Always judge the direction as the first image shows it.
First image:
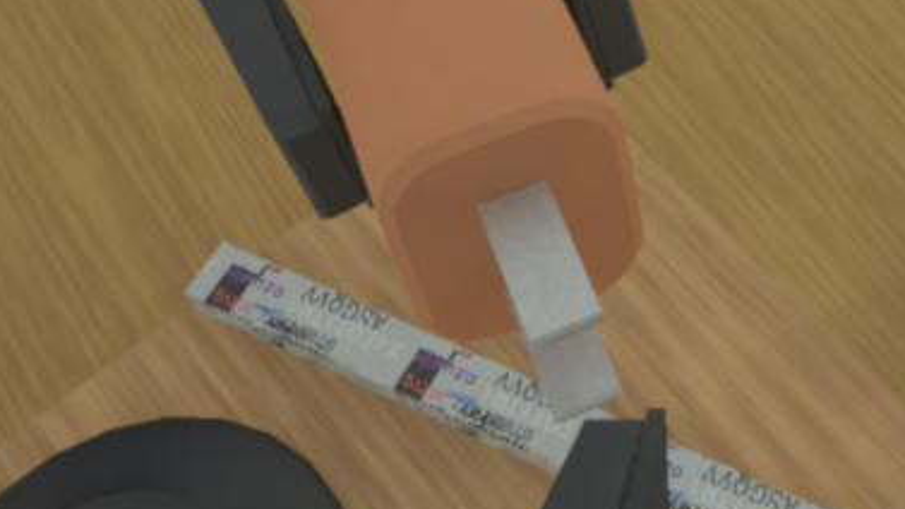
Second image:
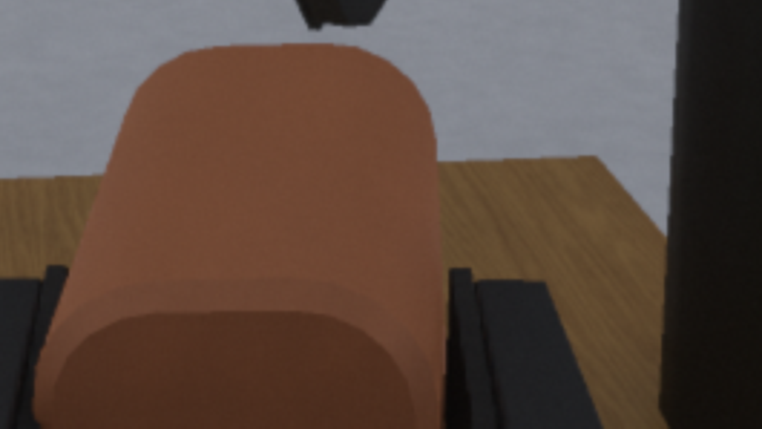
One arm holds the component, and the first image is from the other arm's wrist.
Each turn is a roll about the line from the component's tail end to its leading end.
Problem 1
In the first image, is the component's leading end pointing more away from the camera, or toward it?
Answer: Toward
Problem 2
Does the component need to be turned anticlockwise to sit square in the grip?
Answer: Yes
